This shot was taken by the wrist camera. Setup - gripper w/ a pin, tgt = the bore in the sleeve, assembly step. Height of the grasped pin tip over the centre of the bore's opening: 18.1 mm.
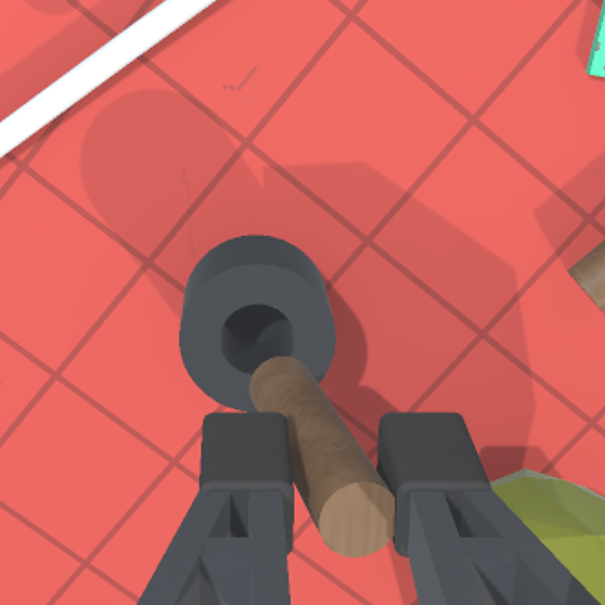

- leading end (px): [281, 386]
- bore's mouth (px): [257, 339]
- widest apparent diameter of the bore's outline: 75 px
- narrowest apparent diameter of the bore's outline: 70 px
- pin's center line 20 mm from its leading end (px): [320, 452]
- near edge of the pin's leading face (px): [278, 356]
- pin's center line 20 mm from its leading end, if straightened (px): [288, 455]
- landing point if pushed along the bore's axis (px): [276, 337]
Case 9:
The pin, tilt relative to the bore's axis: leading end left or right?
left
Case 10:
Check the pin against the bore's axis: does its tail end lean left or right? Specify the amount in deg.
right, 10 degrees
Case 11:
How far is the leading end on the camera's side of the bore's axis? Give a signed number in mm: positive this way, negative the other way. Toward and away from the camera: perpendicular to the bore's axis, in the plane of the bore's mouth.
0
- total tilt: 10 degrees
